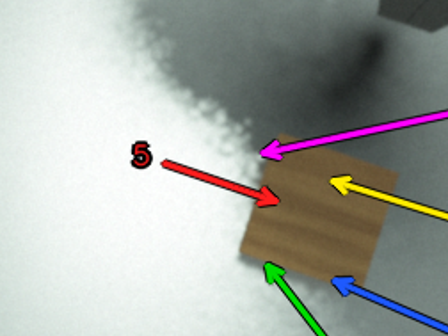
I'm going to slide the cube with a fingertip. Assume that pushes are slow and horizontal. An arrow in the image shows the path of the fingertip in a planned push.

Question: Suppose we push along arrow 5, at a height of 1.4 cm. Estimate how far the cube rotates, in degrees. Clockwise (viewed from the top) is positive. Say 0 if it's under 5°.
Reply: 0
